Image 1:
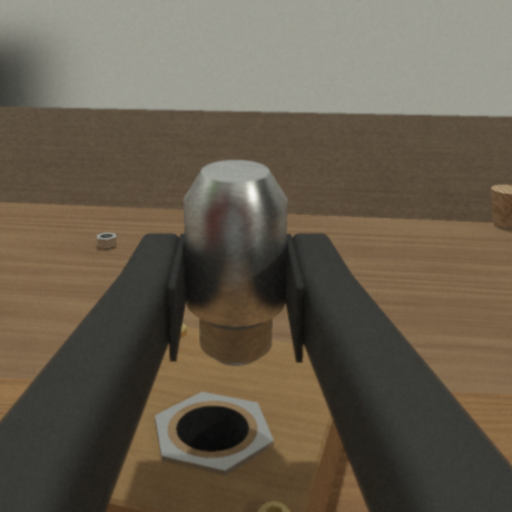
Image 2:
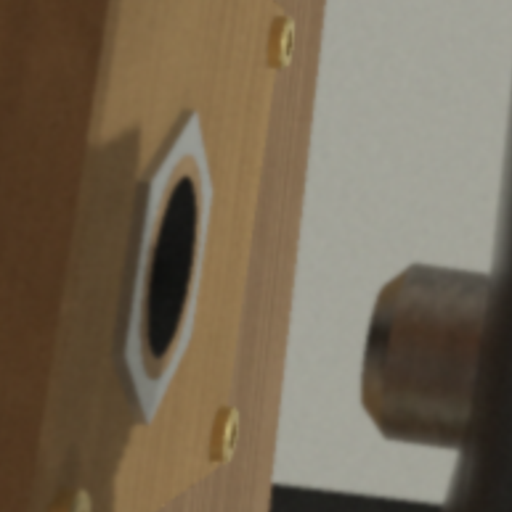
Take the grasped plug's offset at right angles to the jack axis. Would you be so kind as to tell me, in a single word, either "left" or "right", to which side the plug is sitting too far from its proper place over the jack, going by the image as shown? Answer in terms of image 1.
right
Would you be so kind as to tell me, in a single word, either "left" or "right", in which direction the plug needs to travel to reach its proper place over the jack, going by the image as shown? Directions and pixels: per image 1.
left
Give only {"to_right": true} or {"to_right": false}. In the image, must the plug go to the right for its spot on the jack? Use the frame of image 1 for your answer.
{"to_right": false}
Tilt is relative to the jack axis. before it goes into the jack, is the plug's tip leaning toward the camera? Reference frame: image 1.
no
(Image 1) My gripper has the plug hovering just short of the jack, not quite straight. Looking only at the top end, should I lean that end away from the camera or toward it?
Away from the camera.
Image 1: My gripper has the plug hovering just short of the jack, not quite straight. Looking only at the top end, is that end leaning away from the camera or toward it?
Toward the camera.
